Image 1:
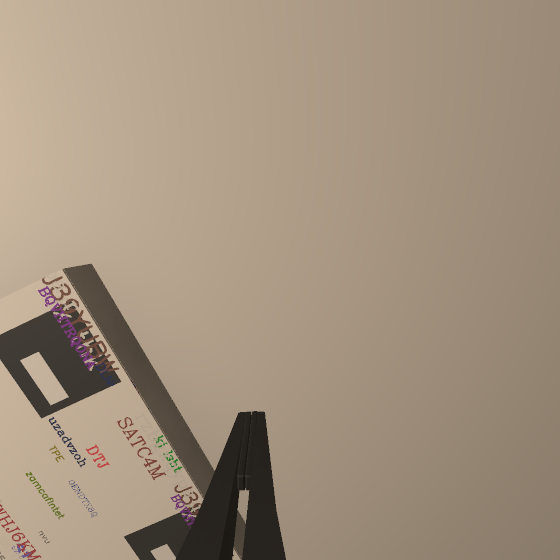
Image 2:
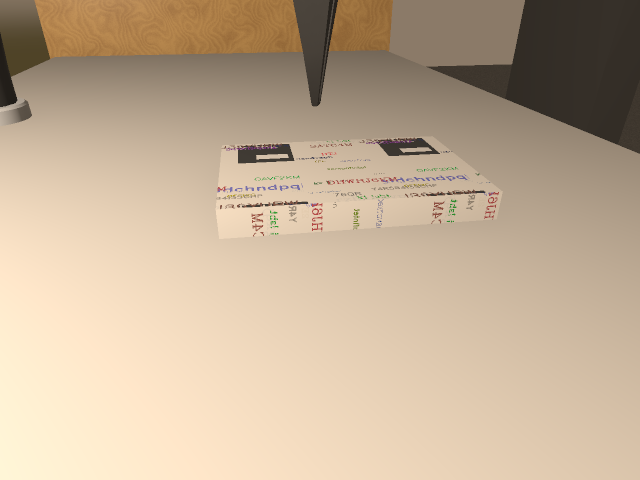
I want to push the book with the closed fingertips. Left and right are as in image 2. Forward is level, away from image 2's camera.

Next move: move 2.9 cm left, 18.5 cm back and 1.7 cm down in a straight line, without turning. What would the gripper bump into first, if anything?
Nothing
